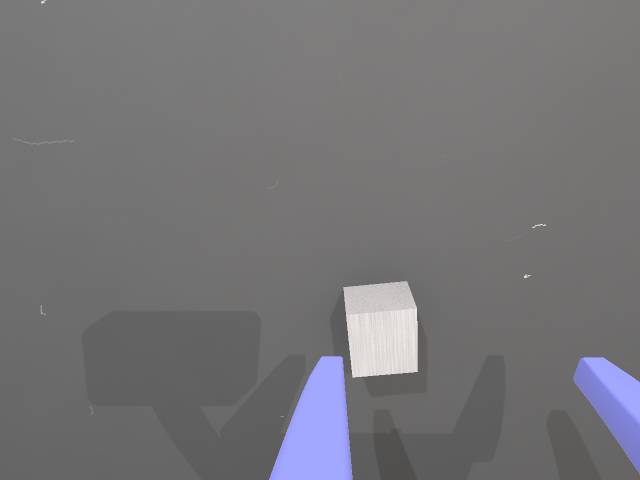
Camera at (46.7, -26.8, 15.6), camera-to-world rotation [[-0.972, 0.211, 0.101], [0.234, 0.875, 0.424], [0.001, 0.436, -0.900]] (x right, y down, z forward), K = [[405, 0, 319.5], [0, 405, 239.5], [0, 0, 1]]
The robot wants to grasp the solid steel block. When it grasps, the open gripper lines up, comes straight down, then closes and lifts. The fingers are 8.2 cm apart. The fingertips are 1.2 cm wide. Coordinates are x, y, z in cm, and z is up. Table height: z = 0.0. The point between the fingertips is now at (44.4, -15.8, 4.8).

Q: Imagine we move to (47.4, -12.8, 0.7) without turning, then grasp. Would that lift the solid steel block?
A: No.

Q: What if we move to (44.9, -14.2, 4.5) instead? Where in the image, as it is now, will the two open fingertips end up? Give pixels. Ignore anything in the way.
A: (336, 394) and (553, 395)

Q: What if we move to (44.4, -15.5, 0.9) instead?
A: (339, 308) and (525, 309)

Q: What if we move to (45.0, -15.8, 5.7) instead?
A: (325, 390) and (572, 391)

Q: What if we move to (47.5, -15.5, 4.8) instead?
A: (259, 388) and (486, 389)

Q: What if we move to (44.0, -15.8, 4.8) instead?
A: (352, 365) and (587, 366)

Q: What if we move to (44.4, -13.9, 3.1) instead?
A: (349, 372) and (551, 372)
